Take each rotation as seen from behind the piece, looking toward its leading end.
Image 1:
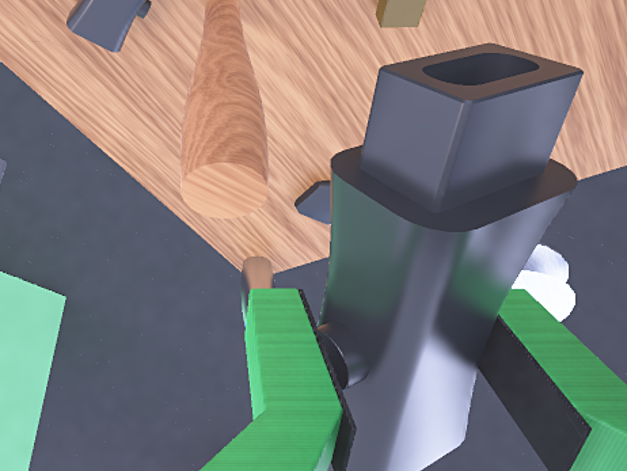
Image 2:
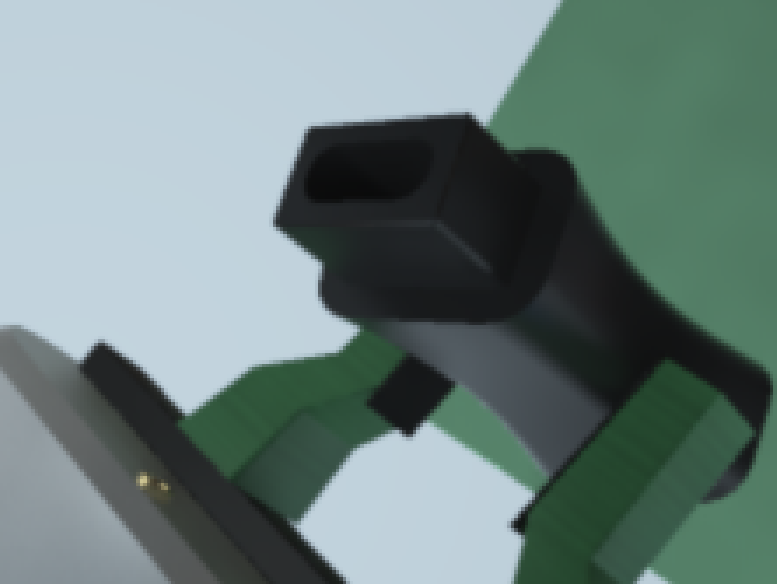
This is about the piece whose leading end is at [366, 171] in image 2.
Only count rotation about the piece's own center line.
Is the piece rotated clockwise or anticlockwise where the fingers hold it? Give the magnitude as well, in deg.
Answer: 26° clockwise
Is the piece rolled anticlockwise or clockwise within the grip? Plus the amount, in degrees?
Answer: 26° clockwise
